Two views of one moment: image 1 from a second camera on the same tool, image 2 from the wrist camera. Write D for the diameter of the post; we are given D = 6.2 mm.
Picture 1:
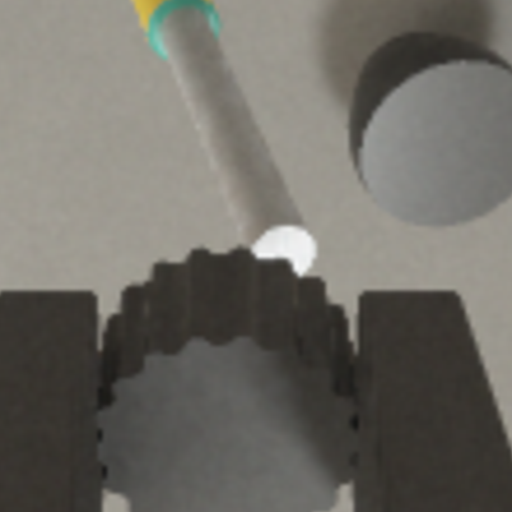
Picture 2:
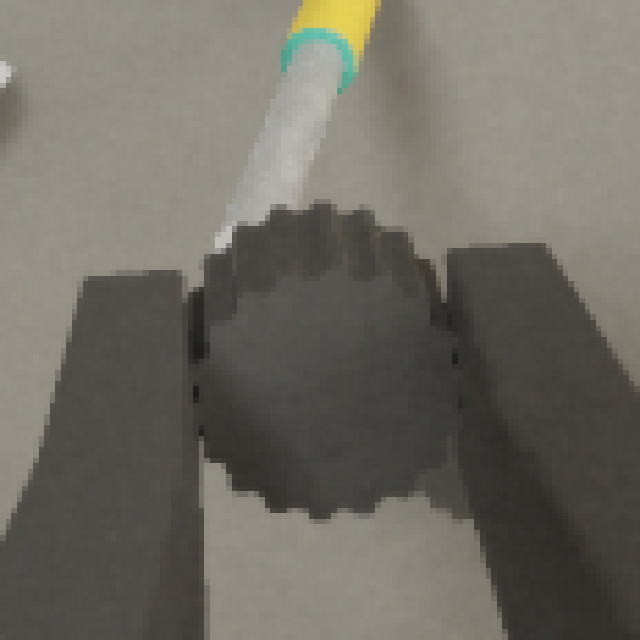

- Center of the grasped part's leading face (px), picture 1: [227, 351]
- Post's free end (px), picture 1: [282, 254]
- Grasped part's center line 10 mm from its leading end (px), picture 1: [227, 420]
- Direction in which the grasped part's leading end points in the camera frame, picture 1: [0.00, -0.57, 0.82]
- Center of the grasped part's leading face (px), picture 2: [315, 321]
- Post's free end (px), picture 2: [246, 253]
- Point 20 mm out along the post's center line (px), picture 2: [208, 354]
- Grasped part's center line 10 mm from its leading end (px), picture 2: [324, 376]
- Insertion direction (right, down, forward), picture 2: [0.20, -0.29, 0.93]
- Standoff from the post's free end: 14.2 mm
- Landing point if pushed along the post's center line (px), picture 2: [335, 250]
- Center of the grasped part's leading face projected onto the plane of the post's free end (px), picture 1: [197, 266]

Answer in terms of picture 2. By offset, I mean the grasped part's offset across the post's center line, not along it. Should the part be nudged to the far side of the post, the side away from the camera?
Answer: Yes

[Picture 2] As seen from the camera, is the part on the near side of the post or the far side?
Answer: near

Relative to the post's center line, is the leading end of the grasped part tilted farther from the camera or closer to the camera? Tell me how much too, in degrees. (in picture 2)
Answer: 4.2 degrees farther

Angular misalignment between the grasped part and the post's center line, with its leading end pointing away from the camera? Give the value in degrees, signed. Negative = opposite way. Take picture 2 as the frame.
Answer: 4.2

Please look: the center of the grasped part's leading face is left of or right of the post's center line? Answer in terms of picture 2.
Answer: Right

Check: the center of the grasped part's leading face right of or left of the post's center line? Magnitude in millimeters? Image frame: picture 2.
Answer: 7.7 mm right

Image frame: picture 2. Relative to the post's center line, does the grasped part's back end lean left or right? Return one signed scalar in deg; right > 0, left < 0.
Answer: 10.8

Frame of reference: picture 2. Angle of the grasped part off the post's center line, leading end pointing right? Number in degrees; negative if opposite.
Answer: -10.8

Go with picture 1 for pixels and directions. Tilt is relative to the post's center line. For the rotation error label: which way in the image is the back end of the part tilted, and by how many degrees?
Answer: Left, 11.1°
